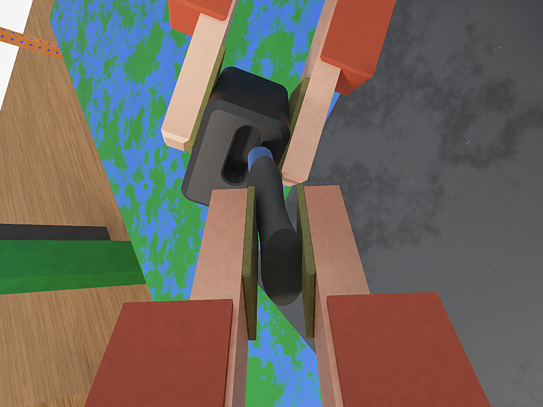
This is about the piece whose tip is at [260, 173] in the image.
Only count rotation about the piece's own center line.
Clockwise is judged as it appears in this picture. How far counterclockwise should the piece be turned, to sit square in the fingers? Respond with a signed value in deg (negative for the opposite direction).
0.2
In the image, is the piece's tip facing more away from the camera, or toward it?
away
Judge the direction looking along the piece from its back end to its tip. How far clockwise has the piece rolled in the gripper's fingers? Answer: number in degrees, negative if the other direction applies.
0.2
